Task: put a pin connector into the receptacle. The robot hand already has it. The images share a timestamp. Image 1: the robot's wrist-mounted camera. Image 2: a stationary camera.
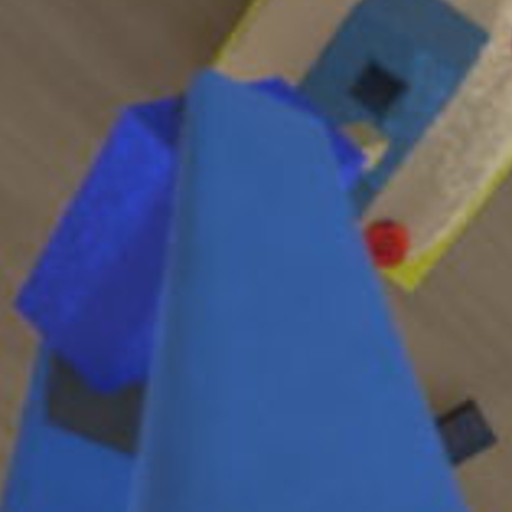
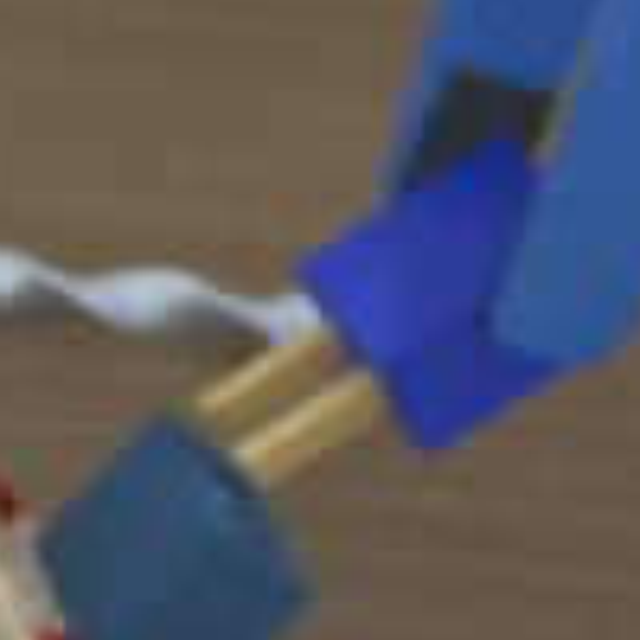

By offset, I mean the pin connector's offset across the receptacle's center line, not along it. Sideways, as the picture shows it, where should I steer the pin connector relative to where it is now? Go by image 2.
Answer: Further right
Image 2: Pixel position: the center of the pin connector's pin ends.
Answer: [227, 443]
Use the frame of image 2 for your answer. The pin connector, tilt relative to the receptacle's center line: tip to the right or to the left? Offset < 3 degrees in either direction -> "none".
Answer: Left
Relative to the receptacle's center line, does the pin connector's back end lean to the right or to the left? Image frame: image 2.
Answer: Right
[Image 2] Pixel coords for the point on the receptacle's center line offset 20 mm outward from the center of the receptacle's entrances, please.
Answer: [368, 365]
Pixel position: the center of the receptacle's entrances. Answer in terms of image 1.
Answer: [343, 132]
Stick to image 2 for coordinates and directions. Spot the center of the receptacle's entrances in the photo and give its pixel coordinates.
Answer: [236, 501]
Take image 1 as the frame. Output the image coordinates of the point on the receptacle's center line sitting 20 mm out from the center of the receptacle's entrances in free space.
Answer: [301, 186]
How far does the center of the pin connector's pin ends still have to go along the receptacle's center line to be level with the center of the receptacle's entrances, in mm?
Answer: 3 mm
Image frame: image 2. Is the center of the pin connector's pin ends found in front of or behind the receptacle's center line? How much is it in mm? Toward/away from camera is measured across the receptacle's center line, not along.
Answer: 1 mm behind
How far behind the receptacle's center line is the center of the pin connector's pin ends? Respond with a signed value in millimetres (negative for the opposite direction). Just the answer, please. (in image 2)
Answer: 1
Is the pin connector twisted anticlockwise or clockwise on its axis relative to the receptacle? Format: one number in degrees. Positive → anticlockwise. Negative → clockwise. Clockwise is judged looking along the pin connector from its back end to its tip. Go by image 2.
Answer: 2
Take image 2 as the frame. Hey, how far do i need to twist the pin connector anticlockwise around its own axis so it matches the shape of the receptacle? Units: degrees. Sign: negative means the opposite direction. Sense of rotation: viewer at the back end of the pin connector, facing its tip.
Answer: -2
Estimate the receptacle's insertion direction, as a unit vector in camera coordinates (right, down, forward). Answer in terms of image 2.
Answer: [-0.67, 0.70, 0.22]
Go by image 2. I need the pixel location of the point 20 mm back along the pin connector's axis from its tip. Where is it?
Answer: [389, 341]
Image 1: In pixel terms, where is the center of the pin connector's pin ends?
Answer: [342, 185]
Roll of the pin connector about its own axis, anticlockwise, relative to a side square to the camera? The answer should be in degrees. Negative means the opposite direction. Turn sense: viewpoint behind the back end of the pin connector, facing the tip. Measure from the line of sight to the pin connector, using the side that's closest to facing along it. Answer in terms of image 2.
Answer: 34
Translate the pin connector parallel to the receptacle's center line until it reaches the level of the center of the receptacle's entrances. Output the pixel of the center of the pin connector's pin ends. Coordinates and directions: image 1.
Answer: [349, 176]
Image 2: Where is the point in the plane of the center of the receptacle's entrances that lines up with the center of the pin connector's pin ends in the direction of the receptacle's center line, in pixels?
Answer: [205, 466]
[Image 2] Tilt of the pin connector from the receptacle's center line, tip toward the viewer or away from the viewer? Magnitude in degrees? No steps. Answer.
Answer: 14 degrees toward
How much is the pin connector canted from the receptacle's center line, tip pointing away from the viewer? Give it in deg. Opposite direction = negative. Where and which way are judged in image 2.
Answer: -14
